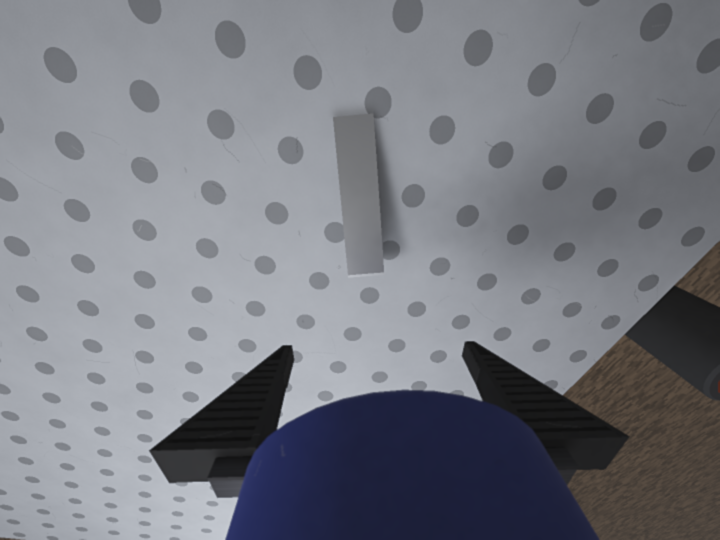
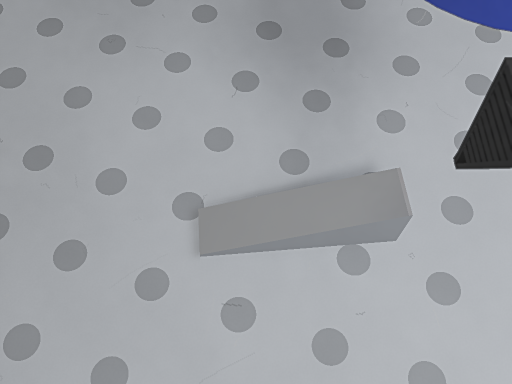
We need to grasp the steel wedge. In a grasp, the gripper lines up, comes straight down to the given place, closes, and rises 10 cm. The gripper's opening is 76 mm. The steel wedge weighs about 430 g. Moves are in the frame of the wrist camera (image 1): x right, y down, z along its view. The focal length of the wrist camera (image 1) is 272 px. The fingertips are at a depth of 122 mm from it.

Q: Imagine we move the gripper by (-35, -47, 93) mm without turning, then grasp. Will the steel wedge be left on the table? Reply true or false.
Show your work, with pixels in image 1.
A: Open fingertips: (278, 256) and (374, 255)
Their height above the table: 18 mm
Way in: a finger hits the steel wedge at (381, 267).
Answer: true
